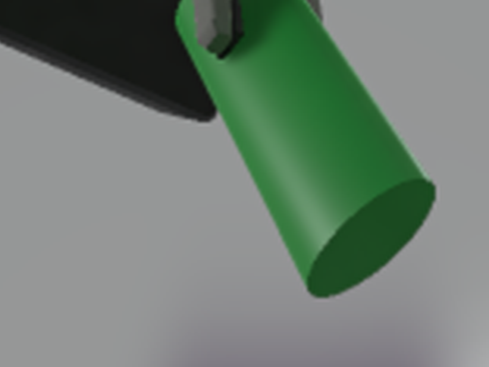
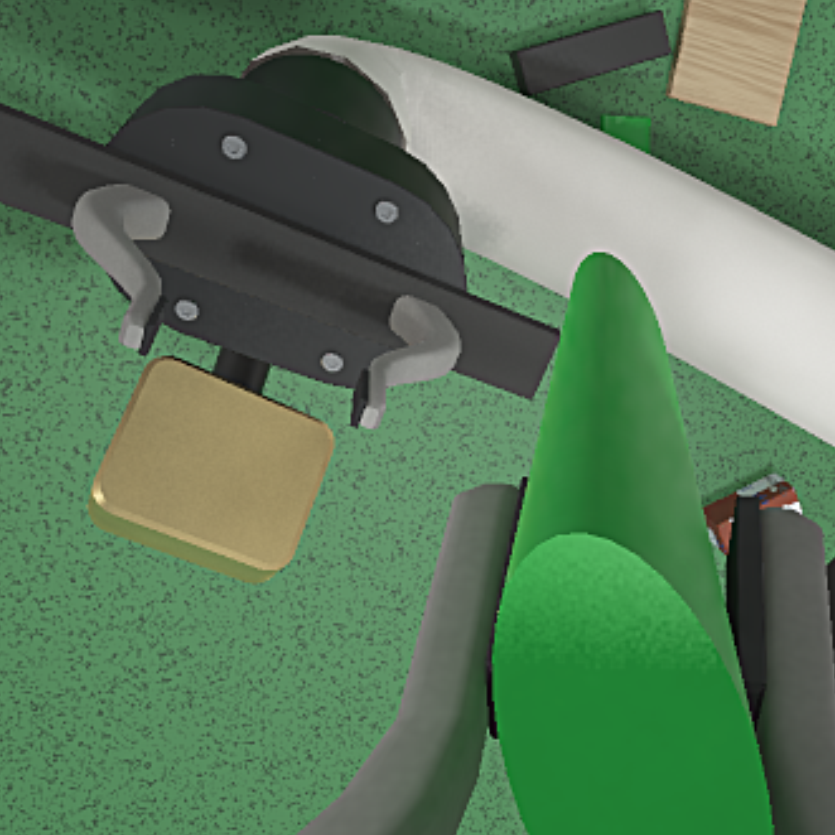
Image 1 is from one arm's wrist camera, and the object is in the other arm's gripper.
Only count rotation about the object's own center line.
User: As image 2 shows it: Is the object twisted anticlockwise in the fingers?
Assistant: Yes

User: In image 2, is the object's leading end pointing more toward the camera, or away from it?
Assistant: Away

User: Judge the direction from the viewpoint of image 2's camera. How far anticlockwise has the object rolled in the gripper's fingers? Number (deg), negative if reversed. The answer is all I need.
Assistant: 20

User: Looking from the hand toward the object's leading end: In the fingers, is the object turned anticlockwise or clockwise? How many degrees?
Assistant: Anticlockwise, 20°

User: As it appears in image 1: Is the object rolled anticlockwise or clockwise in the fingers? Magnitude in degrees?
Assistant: Clockwise, 20°
